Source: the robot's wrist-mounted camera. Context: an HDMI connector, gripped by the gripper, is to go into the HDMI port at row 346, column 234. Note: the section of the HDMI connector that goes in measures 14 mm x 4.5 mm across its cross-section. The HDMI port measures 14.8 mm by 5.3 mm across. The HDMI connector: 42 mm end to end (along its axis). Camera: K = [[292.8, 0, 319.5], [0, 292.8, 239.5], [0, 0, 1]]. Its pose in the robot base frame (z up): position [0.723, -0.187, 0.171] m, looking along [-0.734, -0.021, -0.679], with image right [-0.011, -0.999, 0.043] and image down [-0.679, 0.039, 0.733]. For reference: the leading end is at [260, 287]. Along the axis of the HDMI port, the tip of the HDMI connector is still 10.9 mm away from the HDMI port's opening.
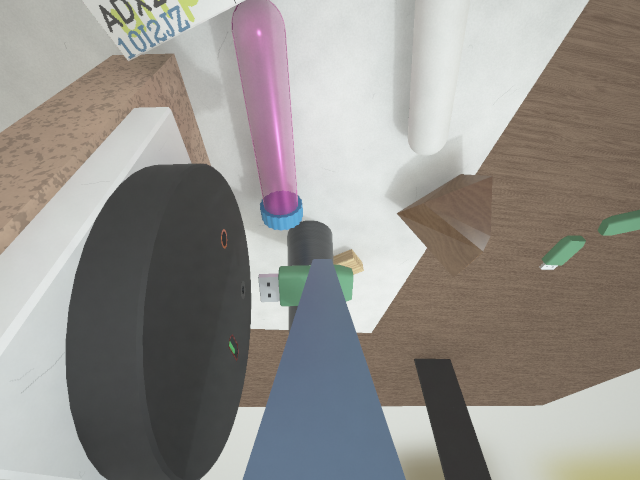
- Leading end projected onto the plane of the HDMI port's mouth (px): [236, 288]

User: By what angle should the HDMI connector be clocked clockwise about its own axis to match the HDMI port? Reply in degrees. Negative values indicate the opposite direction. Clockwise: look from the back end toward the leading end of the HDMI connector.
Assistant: -19

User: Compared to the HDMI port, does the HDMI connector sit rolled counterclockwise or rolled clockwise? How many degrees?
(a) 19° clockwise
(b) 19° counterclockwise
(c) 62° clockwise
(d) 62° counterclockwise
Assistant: a

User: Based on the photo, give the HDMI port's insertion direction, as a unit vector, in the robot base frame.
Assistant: [0.00, 1.00, 0.00]

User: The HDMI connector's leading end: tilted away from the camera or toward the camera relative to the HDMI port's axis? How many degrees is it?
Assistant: Toward, 2°
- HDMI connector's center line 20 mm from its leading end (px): [303, 285]

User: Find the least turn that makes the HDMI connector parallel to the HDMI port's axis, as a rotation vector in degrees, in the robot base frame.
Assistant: [-1, 0, 2]
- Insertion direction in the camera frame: [-1.00, 0.04, -0.02]

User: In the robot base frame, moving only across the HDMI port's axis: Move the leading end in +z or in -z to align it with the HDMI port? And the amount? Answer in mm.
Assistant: +z, 22.6 mm

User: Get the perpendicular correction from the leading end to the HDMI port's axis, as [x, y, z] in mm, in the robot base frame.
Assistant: [-11.4, 0.0, 22.6]
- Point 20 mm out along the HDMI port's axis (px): [280, 344]

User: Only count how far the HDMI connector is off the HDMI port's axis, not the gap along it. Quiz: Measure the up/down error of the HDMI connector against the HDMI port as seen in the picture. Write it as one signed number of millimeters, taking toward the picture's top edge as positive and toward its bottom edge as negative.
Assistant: +25.3 mm

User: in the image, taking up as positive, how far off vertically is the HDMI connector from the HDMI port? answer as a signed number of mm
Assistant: +25.3 mm
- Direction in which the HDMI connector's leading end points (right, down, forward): [-1.00, 0.02, -0.06]
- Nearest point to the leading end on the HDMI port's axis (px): [259, 345]
